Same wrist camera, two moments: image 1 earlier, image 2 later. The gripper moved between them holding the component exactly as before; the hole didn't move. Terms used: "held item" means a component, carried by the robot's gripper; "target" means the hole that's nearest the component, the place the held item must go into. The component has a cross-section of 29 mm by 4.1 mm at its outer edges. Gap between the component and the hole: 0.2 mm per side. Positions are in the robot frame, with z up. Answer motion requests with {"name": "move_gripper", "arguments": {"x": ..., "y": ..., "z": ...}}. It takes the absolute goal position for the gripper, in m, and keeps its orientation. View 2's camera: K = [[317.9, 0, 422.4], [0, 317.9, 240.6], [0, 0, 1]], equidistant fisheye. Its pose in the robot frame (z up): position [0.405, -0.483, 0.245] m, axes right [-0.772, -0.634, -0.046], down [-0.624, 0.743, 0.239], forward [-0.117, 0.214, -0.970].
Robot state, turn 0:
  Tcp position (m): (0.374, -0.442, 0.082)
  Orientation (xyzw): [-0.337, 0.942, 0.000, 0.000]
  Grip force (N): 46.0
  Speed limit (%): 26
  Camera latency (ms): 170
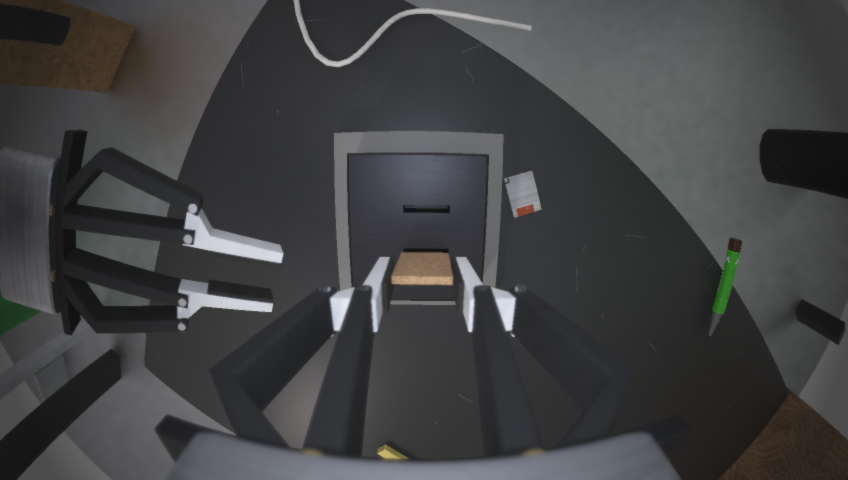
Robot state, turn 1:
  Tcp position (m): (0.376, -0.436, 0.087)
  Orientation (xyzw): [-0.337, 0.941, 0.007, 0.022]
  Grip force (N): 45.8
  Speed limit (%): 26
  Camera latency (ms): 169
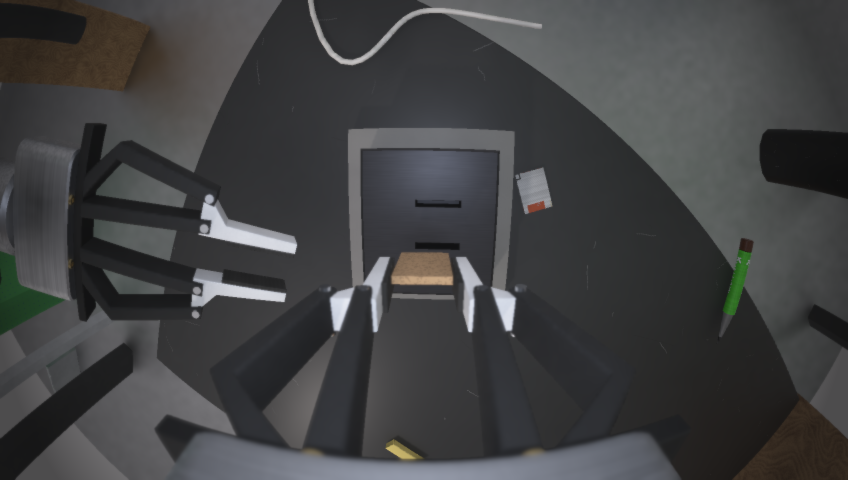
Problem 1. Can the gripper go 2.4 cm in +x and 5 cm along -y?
{"name": "move_gripper", "arguments": {"x": 0.400, "y": -0.486, "z": 0.087}}
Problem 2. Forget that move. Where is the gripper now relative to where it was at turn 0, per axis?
(0.002, 0.006, 0.005)
